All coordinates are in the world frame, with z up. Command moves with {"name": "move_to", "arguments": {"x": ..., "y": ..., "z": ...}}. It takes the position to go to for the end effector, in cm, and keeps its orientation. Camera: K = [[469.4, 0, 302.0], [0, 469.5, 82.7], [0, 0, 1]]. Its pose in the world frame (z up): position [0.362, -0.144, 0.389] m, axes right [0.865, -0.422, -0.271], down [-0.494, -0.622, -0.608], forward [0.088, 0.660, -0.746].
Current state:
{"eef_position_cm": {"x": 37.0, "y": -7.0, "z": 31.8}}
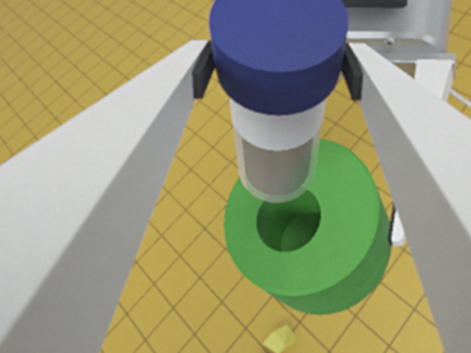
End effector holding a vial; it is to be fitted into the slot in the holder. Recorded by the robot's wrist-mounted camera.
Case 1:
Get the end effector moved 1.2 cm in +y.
{"name": "move_to", "arguments": {"x": 37.0, "y": -5.8, "z": 31.8}}
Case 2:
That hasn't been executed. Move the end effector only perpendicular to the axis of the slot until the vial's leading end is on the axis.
{"name": "move_to", "arguments": {"x": 36.3, "y": -7.1, "z": 31.8}}
